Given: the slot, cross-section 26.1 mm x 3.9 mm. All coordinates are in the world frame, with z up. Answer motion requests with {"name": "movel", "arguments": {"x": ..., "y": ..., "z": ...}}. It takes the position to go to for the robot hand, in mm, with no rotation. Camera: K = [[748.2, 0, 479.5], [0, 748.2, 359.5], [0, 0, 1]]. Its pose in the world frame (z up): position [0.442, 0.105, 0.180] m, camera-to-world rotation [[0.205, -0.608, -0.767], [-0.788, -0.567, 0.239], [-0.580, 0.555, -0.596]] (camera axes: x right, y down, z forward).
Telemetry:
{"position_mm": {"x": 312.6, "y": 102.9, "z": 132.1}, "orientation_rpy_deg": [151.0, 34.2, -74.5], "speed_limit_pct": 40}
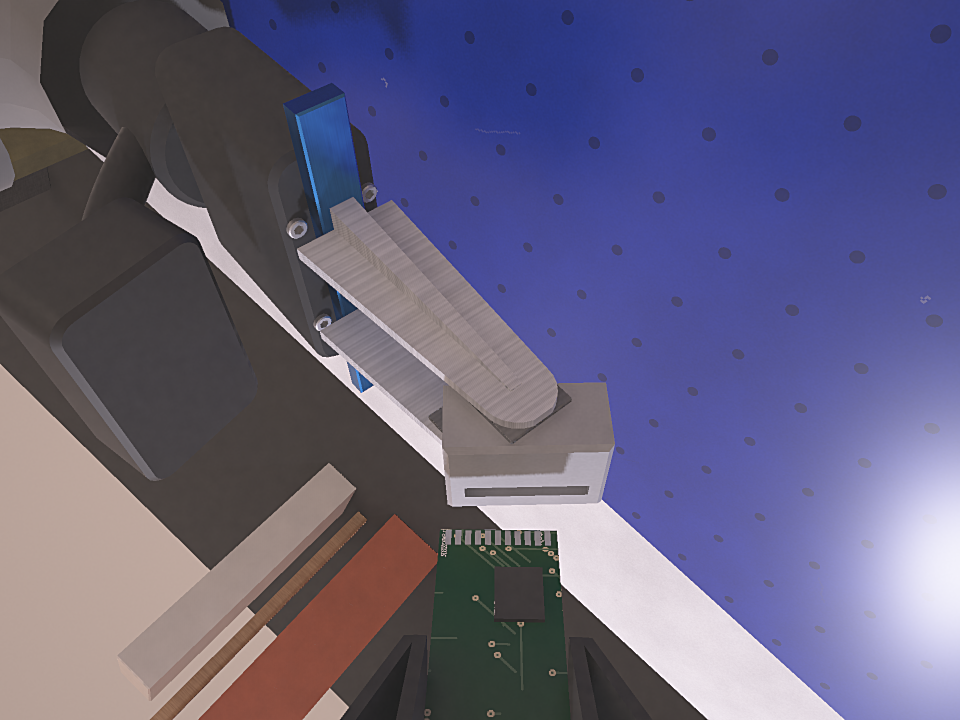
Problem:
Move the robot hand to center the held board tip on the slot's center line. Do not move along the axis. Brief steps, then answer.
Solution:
Now at {"x": 312.6, "y": 102.9, "z": 132.1}
Move by {"x": 2.1, "y": -4.7, "z": -3.6}
x: 312.6 + 2.1 = 314.7
y: 102.9 - 4.7 = 98.2
z: 132.1 - 3.6 = 128.5
Answer: {"name": "movel", "arguments": {"x": 314.7, "y": 98.2, "z": 128.5}}
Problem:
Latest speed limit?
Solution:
40%
